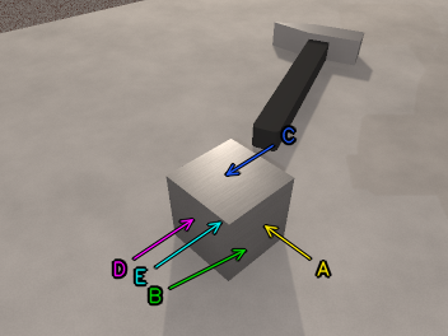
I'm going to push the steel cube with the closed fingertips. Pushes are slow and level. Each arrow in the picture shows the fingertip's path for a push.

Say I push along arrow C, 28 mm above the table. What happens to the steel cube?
It slides, and turns counterclockwise by about 25° (seen from above).
